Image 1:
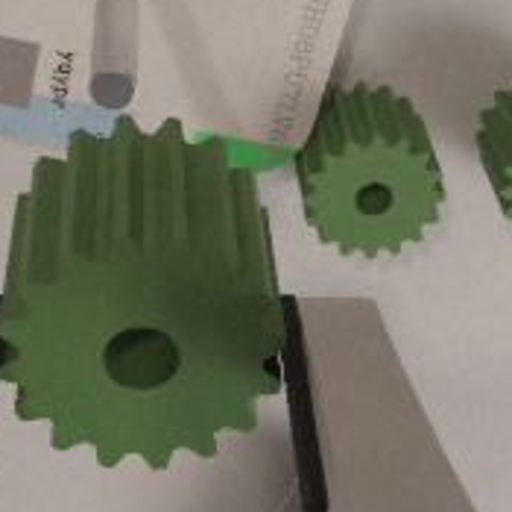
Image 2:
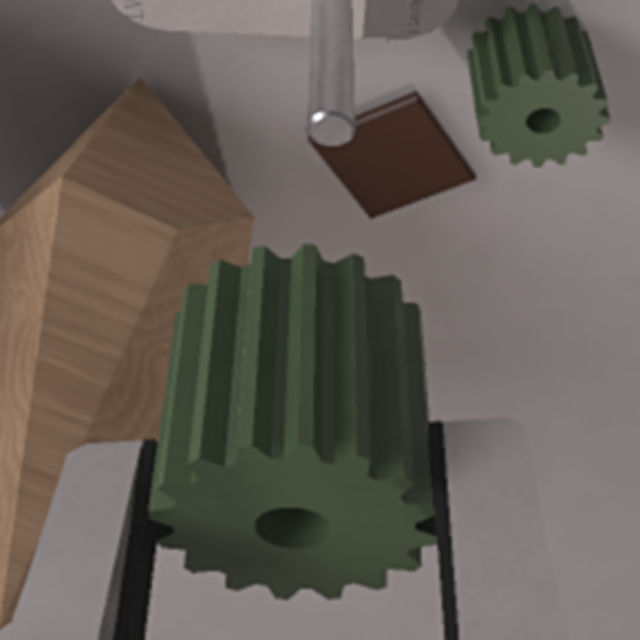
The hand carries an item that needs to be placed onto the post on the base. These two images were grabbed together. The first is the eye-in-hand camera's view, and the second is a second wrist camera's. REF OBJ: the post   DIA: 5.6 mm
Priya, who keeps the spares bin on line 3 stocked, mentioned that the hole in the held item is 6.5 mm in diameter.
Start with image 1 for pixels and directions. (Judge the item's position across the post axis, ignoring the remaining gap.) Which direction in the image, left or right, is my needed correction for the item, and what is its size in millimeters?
Left, 3.2 mm
